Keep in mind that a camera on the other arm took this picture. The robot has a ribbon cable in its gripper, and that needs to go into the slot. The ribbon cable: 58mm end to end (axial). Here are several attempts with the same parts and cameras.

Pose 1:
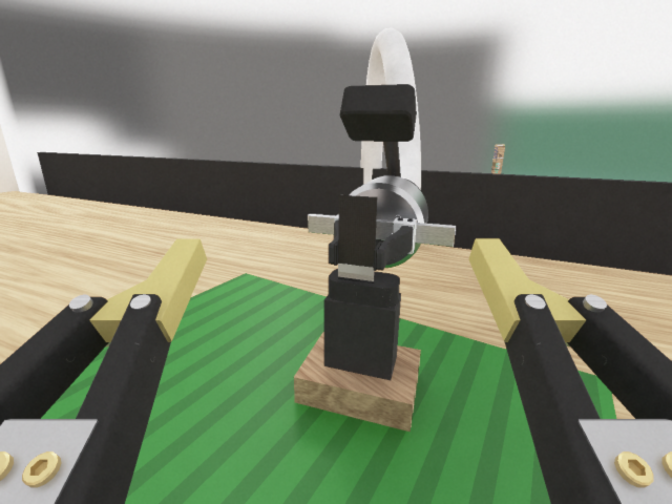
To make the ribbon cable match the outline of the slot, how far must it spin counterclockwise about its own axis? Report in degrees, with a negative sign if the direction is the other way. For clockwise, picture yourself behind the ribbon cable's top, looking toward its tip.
0
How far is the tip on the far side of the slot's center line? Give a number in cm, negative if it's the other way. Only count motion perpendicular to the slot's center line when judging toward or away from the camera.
0.00
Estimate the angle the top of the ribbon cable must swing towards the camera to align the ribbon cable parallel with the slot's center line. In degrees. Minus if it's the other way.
0
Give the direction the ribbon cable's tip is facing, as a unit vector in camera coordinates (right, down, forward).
[-0.01, 0.95, 0.32]

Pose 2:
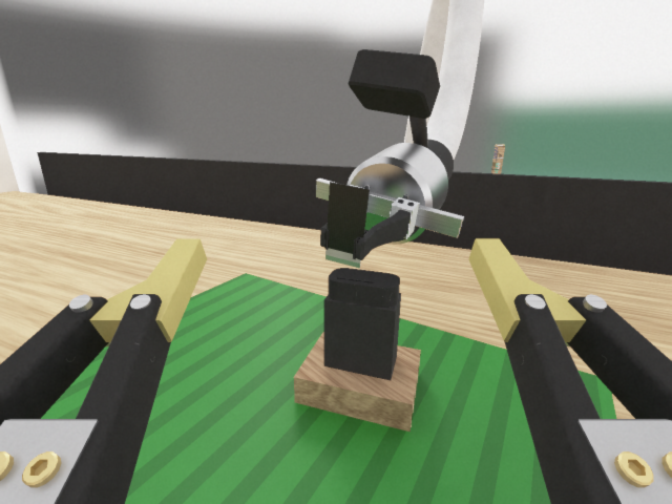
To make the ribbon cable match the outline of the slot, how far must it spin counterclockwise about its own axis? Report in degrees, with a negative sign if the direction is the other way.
1
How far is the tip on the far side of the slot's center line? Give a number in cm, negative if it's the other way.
0.39
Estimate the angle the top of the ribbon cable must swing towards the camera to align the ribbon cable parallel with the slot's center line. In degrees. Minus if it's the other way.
-13
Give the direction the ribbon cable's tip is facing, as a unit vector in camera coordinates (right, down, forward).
[-0.07, 0.85, 0.53]

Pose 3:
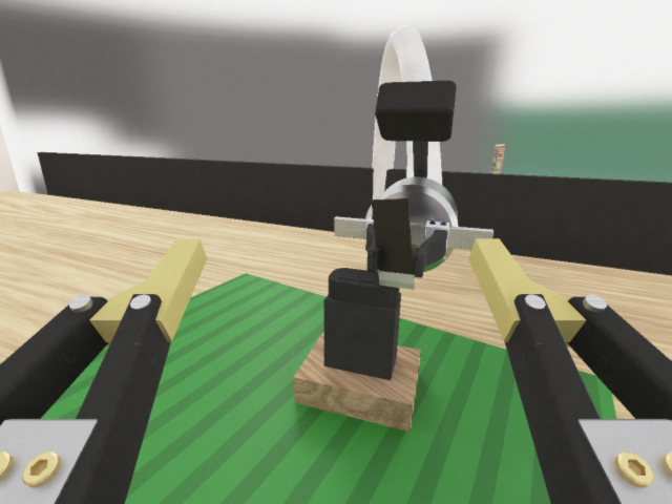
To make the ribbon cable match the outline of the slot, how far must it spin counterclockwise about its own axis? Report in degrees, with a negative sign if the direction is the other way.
20
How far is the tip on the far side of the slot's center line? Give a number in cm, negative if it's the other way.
-1.17
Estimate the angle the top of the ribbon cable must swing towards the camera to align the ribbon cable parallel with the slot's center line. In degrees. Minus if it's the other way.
4
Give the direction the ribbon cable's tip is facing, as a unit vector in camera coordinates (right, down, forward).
[0.13, 0.96, 0.24]

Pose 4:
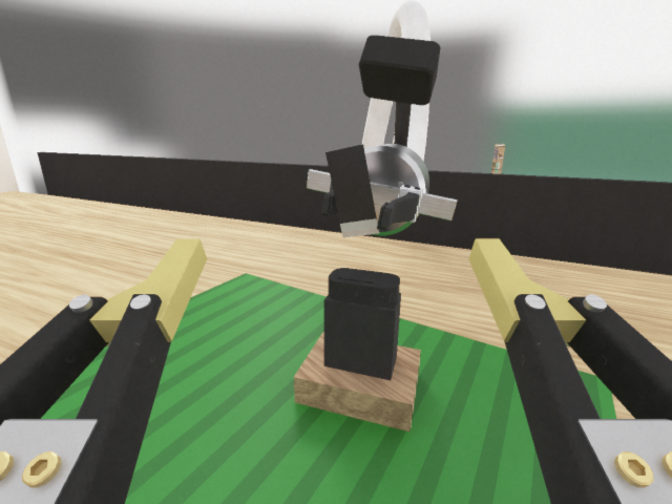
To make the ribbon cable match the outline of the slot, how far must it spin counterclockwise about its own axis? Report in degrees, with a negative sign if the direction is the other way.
0
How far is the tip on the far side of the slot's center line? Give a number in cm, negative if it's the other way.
0.32
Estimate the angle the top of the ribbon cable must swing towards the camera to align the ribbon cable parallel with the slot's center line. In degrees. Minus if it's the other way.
3
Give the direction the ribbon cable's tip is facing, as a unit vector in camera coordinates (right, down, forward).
[0.20, 0.95, 0.24]

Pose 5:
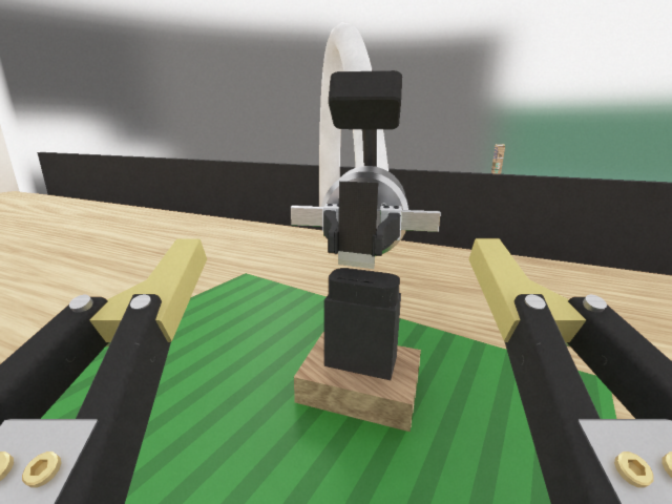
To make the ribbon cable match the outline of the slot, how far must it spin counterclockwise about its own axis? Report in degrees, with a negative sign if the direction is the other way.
0
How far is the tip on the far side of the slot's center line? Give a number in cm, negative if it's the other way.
-0.01
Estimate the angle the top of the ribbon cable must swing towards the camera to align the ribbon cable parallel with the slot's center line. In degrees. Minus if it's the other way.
0
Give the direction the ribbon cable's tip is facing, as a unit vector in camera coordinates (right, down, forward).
[-0.01, 0.95, 0.32]

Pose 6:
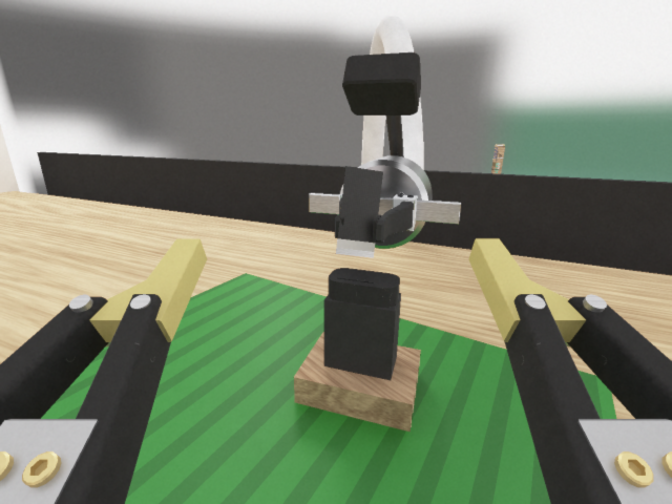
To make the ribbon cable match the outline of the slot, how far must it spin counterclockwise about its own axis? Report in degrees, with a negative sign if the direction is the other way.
-26
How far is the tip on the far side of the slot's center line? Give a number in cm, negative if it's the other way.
-0.59
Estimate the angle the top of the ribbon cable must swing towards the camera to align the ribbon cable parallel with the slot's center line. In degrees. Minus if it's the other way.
18
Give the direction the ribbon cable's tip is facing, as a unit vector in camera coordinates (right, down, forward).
[-0.11, 0.99, 0.02]
